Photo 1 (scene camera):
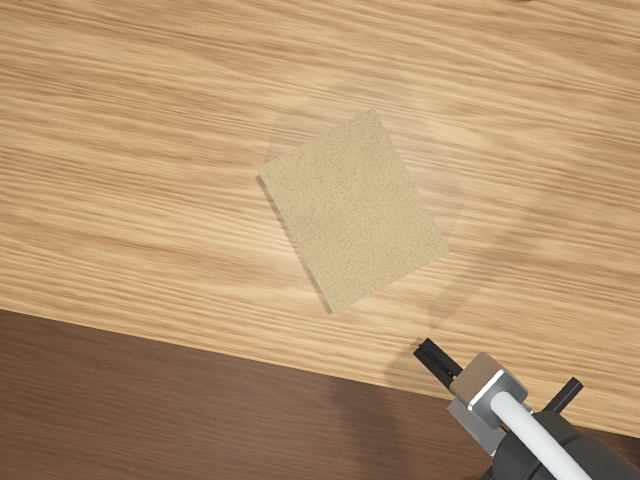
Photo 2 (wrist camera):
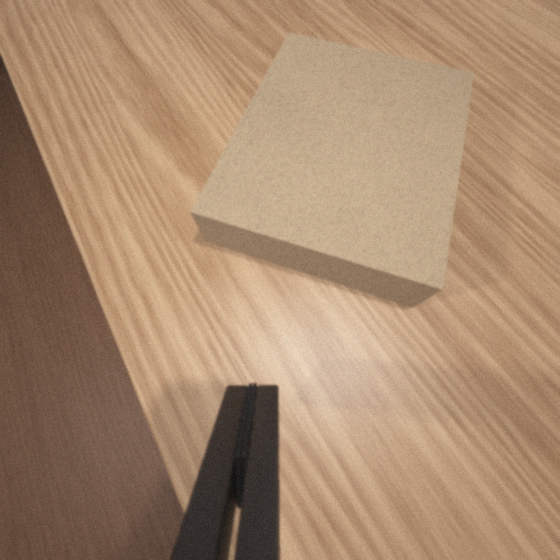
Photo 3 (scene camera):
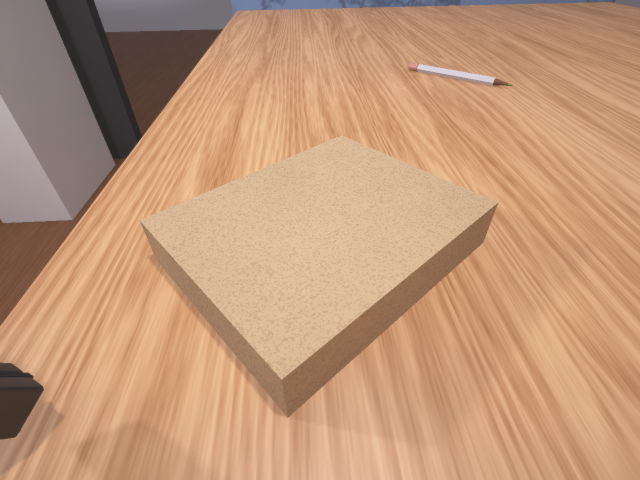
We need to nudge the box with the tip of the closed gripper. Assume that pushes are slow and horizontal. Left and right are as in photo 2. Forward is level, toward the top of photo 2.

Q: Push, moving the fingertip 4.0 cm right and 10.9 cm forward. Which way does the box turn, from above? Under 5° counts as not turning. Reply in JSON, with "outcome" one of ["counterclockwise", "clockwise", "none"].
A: {"outcome": "none"}
